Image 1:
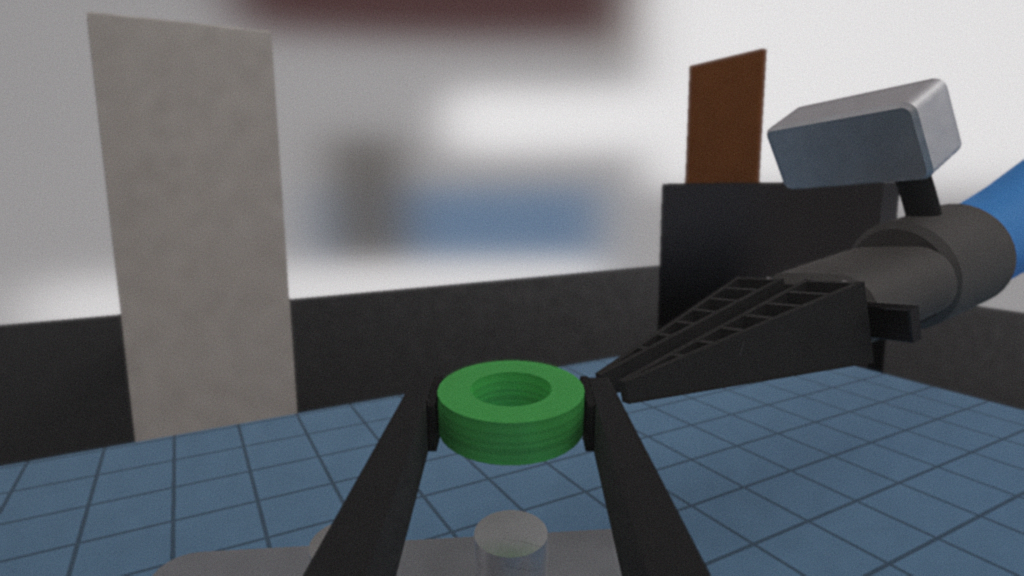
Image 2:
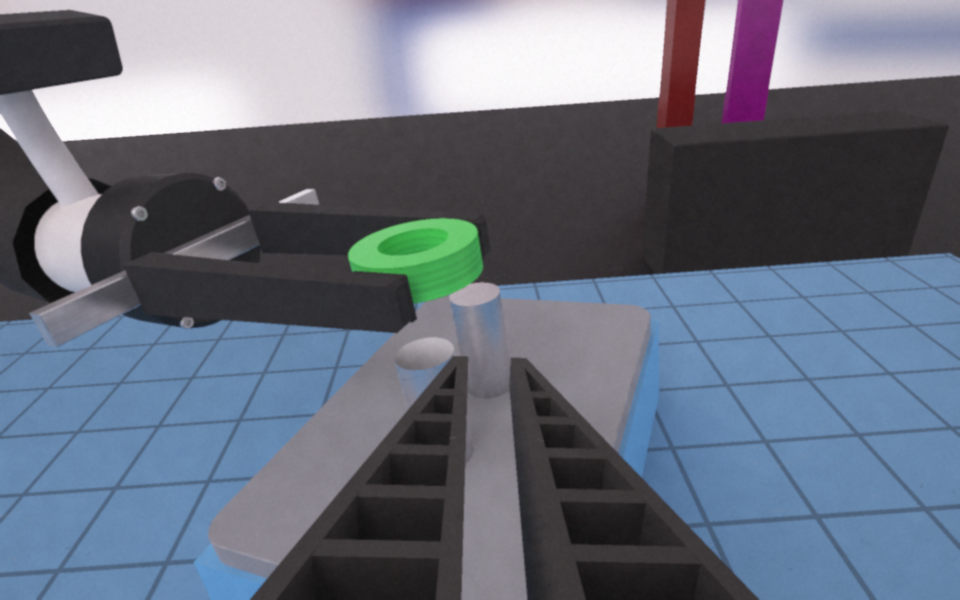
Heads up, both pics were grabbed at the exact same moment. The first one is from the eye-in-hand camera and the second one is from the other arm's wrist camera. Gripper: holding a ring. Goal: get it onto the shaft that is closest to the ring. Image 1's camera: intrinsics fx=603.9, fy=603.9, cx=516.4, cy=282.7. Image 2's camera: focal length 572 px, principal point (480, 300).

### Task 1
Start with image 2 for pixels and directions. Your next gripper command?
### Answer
Shift the ring 4.1 mm left and 3.3 mm to the far side. Then push it straight on.
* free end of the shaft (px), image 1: (510, 532)
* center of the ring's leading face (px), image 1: (511, 427)
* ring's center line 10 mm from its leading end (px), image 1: (511, 392)
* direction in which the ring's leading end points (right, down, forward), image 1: [0.00, 0.97, 0.25]
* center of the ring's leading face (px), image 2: (420, 276)
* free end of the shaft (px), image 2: (424, 353)
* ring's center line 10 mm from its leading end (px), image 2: (413, 245)
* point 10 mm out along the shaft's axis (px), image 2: (418, 326)
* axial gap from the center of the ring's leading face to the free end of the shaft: 28.4 mm
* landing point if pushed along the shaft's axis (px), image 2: (437, 355)
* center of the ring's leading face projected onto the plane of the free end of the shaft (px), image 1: (511, 520)
